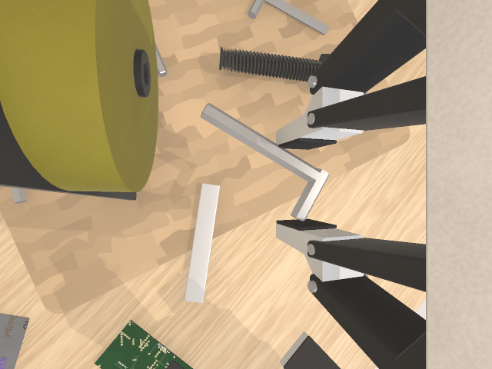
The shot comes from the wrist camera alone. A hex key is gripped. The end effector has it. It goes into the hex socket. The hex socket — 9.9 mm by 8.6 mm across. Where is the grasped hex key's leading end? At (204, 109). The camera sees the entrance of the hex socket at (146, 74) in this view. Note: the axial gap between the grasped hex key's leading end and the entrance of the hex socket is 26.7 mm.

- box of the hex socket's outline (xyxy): [144, 64, 148, 84]
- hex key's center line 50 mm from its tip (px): (285, 158)
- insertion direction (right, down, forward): [-0.99, -0.02, -0.15]
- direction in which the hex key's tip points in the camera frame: [-0.86, -0.49, -0.14]
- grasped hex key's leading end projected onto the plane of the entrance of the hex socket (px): (150, 106)
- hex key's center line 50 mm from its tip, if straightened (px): (296, 115)

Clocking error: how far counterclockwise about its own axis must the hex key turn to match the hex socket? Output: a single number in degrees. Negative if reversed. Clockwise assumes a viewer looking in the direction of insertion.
-5

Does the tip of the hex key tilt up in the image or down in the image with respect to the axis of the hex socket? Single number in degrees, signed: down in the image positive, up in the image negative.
-27

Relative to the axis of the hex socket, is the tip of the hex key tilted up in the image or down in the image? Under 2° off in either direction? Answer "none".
up

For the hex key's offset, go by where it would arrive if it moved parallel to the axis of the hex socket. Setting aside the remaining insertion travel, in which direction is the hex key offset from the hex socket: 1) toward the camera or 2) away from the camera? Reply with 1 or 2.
2
